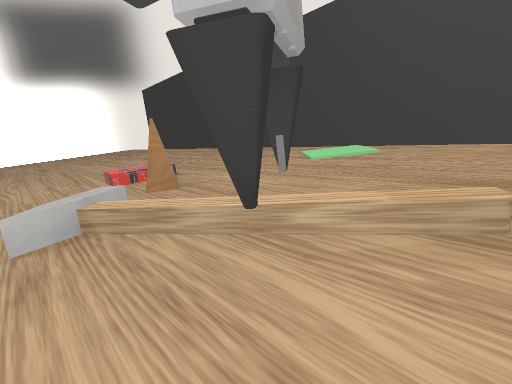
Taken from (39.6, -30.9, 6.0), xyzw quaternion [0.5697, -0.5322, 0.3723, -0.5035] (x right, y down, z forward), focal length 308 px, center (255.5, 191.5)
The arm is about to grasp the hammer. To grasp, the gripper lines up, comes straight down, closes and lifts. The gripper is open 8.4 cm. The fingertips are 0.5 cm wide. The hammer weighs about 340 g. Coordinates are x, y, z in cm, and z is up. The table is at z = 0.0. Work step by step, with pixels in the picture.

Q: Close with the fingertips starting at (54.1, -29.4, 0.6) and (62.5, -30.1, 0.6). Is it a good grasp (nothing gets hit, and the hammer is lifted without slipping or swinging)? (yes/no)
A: Open fingertips: (283, 232) and (300, 192)
Their height above the table: 0.6 cm
Way in: clear.
The fingers overlap it by 1.2 cm from their tips.
Width at the pads: 2.0 cm
Once gripped, the pads press on it head-on.
Weight: about 340 g
Center of mass: (102, 212), 13.4 cm horizontally from the middle of where it's gripped
That's more twist than the pads can resist.
Answer: no
